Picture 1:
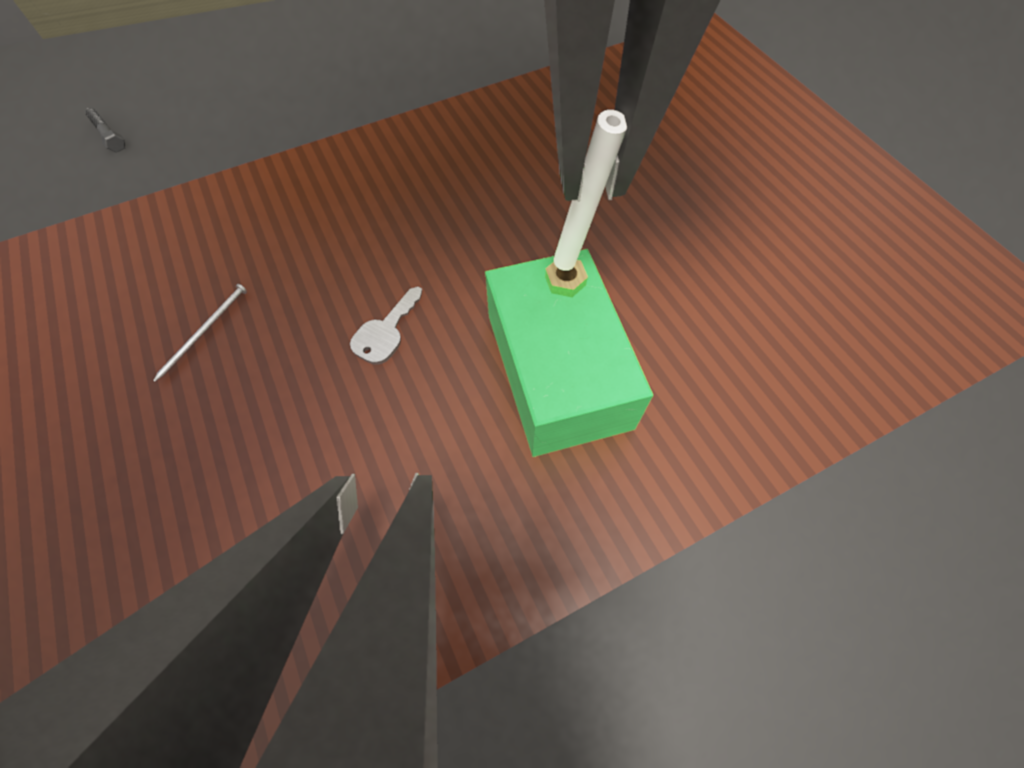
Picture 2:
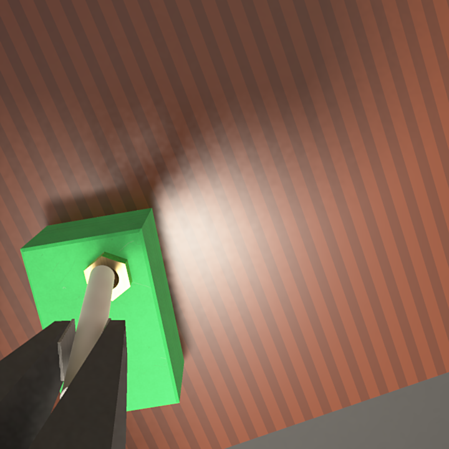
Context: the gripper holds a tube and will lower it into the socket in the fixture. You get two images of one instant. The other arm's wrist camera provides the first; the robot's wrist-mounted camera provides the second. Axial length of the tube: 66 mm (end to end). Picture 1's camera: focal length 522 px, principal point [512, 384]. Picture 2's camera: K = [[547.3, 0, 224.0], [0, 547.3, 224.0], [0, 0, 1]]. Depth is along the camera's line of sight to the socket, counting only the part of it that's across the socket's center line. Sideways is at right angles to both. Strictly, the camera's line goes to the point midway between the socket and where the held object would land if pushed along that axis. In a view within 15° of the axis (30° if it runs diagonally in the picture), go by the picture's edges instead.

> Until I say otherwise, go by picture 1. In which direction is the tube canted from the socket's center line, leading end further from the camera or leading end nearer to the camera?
Further
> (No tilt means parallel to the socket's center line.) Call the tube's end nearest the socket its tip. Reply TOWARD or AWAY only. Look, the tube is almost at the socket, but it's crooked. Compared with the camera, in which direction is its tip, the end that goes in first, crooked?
AWAY
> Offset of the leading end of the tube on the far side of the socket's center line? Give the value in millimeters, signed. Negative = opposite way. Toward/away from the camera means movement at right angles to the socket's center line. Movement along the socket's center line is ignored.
+2.2
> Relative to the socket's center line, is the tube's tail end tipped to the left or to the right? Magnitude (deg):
Right, 8°
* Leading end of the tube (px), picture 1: [564, 260]
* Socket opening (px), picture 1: [566, 272]
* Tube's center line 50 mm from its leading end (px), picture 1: [598, 163]
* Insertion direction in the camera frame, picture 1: [0.01, 0.46, 0.89]
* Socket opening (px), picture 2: [107, 278]
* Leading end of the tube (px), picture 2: [102, 276]
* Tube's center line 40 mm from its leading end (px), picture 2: [89, 339]
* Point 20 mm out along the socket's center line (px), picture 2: [95, 300]
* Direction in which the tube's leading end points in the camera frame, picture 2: [-0.12, -0.35, 0.93]
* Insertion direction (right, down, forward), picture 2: [-0.01, -0.26, 0.97]
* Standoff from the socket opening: 4.3 mm
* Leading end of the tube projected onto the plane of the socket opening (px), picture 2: [104, 272]
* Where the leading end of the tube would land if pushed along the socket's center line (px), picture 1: [563, 268]
